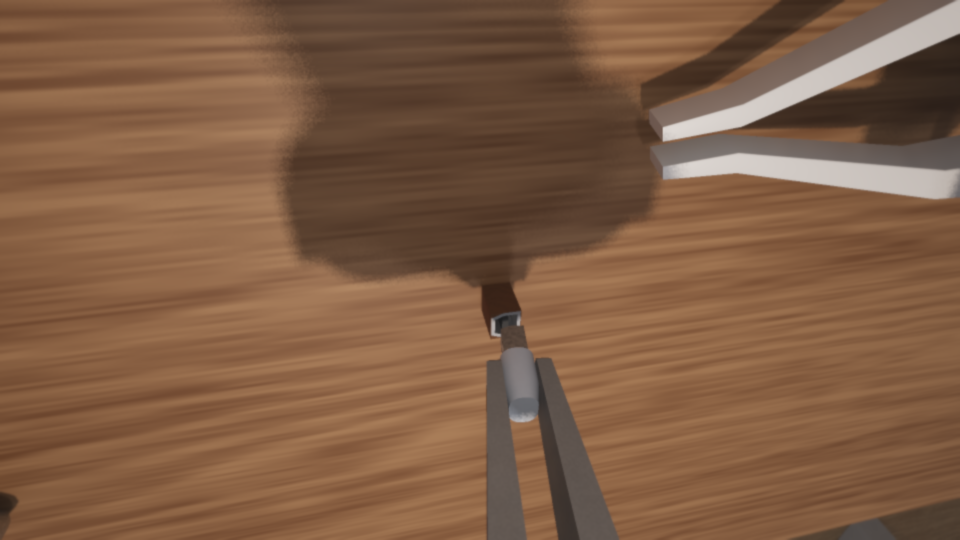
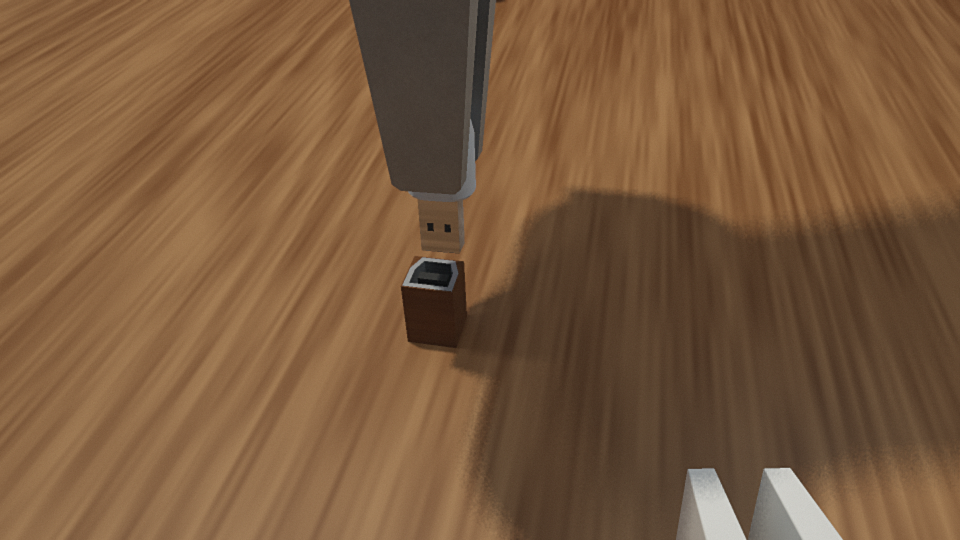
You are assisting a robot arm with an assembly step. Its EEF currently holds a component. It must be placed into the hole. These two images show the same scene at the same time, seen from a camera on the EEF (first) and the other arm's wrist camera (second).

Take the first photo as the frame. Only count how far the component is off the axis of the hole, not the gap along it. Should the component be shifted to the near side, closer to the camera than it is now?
No
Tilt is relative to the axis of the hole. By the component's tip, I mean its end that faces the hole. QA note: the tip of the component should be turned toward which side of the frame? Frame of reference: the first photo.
Left
